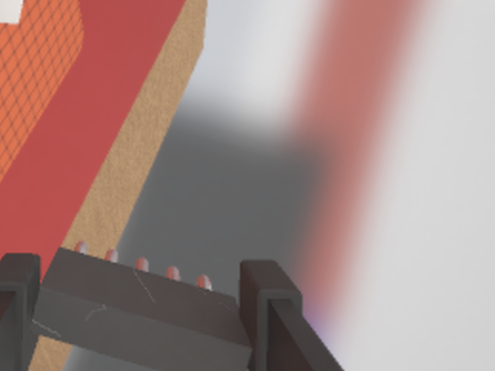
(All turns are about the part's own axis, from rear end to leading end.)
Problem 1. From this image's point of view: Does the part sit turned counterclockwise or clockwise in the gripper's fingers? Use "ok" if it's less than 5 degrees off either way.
clockwise

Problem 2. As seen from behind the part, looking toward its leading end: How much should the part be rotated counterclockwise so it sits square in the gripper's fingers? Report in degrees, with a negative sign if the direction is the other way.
14

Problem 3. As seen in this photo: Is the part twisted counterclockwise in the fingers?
no

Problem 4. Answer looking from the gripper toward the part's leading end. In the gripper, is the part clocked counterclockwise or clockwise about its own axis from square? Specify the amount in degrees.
clockwise, 14 degrees
